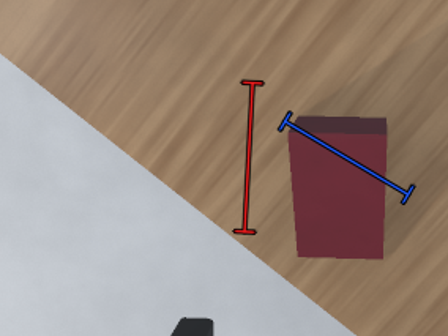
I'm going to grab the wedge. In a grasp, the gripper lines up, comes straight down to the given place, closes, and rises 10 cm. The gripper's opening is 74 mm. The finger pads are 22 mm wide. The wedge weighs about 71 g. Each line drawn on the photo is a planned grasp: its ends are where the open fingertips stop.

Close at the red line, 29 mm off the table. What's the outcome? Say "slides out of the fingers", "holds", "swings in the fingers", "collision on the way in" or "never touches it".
never touches it
